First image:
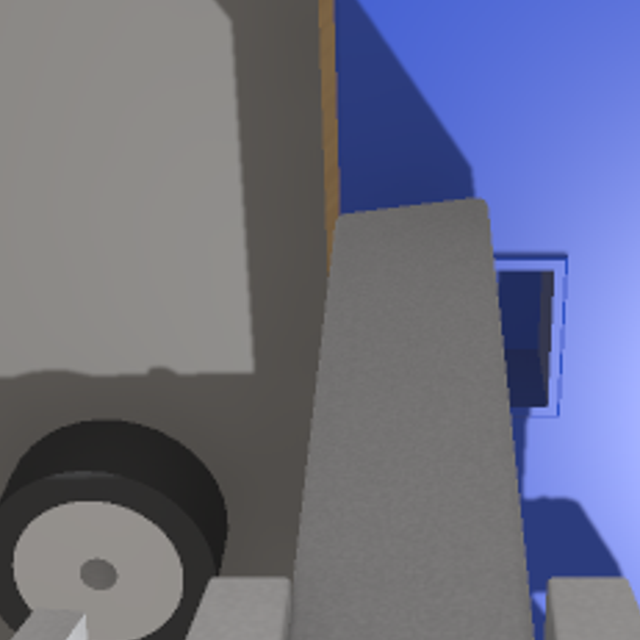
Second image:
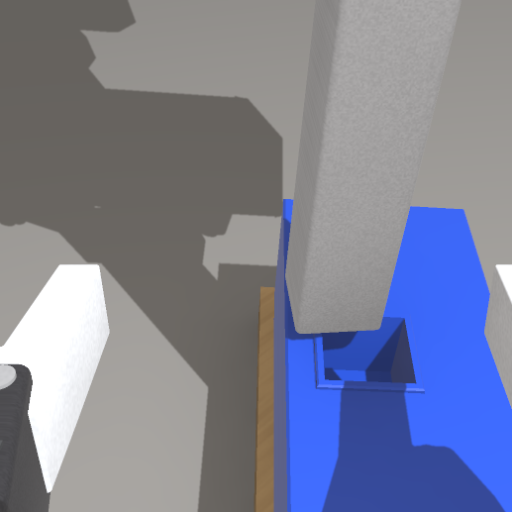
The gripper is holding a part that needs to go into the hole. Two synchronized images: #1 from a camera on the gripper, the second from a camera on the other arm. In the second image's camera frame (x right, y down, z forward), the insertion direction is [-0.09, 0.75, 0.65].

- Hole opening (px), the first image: [477, 340]
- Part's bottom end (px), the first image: [420, 277]
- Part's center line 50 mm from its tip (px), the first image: [420, 472]
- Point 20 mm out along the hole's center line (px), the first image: [482, 403]
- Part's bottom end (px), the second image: [331, 300]
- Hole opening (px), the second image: [366, 347]
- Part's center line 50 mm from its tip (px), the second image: [362, 121]
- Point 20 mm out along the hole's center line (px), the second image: [380, 283]
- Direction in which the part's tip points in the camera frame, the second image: [-0.09, 0.72, 0.69]
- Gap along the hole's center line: 4.2 mm
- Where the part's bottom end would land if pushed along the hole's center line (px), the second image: [329, 312]
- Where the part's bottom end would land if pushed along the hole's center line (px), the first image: [420, 266]

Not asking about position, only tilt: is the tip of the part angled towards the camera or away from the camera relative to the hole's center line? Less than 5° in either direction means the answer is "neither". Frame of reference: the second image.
neither

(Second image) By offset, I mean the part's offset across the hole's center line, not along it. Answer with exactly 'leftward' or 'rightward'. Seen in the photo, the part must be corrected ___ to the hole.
rightward

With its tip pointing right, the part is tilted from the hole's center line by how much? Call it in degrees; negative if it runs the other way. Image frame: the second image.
-1

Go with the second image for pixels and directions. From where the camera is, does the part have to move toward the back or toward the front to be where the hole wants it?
front

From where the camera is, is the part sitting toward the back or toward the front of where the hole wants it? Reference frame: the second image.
back

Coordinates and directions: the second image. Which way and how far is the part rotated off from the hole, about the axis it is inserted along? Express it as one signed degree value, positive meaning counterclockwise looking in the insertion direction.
+7°

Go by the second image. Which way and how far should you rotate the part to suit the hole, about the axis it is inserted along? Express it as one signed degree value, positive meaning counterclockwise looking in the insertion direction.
-7°

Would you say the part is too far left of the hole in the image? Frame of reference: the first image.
Yes

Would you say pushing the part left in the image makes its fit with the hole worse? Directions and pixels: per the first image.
Yes
